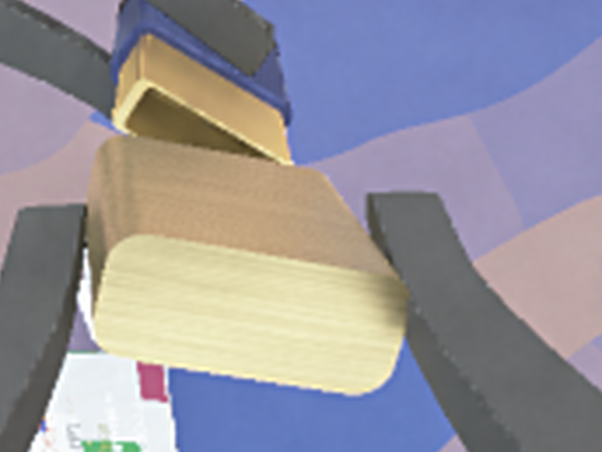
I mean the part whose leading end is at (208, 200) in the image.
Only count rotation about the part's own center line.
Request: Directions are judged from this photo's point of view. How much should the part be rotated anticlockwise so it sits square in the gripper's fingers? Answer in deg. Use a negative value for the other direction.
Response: 15.2

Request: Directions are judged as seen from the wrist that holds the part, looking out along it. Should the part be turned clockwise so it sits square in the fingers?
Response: no
